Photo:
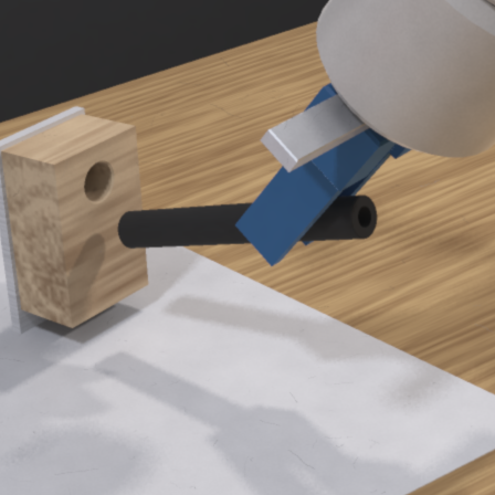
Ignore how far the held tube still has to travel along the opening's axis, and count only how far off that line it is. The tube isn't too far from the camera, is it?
Yes, it is.
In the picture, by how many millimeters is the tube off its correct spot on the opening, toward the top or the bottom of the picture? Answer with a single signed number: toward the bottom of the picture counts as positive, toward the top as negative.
+16 mm
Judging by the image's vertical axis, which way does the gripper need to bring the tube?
Up
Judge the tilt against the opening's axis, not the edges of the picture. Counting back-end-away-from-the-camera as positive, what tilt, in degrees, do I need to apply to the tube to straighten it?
7.1 degrees
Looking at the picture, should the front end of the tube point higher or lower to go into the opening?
higher
